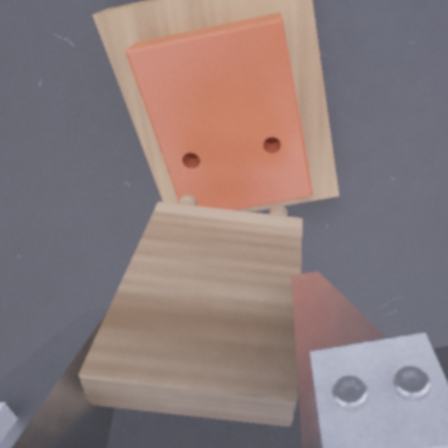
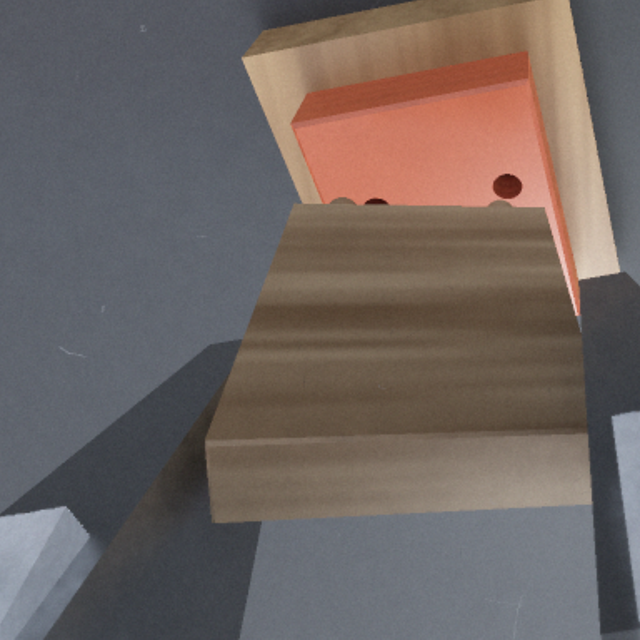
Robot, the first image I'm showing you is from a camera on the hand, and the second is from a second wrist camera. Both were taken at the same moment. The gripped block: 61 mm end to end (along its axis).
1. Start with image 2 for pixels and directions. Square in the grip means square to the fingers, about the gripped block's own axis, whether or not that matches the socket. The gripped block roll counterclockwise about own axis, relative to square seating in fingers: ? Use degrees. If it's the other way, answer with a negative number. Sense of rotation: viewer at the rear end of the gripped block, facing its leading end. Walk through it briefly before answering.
Across its leading end, its midline runs from (328, 209) to (513, 211)
Square in the fingers, that would run from (332, 232) to (511, 189)
So it's rolled about 16° clockwise
Answer: -16
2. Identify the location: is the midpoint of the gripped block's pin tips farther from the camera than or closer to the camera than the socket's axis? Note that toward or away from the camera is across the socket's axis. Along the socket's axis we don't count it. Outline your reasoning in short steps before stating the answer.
Image 2: leading end at (422, 210), socket at (442, 198)
Image 1: leading end at (234, 205), socket at (231, 153)
Let g be the gap along the axis, d the offset away from image 2's camera, and s the offset to the right in image 2
s ≈ -3.2 mm
In image 2 it looks 2.5 mm out along the axis: 0.56 g + 0.83 d + 0.02 s = 2.5
In image 1 it looks 15.8 mm out along the axis: 0.41 g - 0.91 d - 0.05 s = 15.8
Solving: g = 18.0 mm, d = -9.1 mm
Answer: Closer
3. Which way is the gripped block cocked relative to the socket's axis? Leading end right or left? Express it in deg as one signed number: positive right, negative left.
-4
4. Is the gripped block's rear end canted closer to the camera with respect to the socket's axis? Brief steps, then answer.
If it were straight, the gripped block would be seen about 35° from end-on
It's seen about 27° from end-on
Its rear end leans 35 - 27 = 8° closer to the camera, so its leading end points farther from the camera
Answer: Yes
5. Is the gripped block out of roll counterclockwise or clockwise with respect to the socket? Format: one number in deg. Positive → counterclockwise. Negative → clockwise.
-17
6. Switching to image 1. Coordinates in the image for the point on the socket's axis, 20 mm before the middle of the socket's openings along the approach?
(227, 181)
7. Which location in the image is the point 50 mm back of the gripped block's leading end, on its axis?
(200, 351)
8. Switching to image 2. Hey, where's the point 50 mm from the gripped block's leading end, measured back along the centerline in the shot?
(416, 404)
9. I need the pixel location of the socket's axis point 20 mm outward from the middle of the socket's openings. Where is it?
(432, 260)
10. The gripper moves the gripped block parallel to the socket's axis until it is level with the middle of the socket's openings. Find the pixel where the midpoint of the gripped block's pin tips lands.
(432, 158)
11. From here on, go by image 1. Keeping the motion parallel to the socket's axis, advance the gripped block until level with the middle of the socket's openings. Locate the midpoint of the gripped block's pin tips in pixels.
(236, 178)
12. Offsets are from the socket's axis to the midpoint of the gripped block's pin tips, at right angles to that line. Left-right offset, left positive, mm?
-2.5 mm
